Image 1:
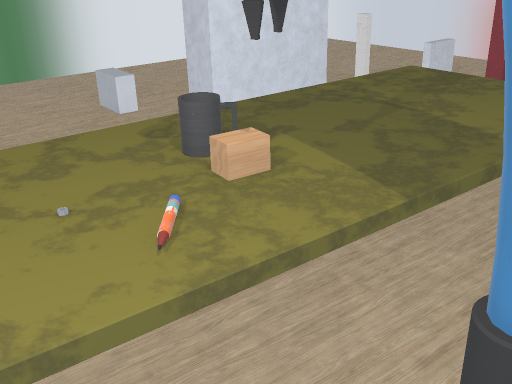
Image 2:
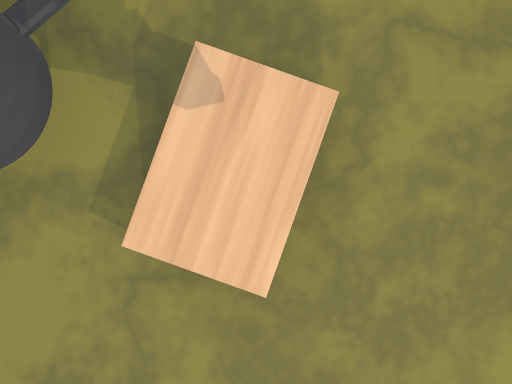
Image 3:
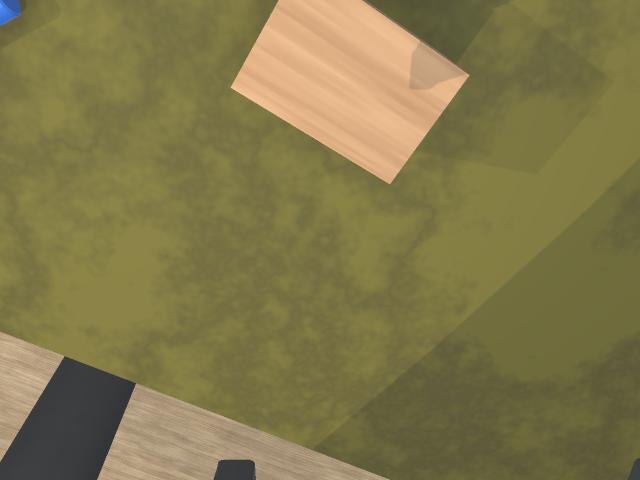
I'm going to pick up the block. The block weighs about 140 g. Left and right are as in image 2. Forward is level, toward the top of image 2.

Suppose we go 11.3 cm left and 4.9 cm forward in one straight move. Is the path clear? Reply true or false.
true
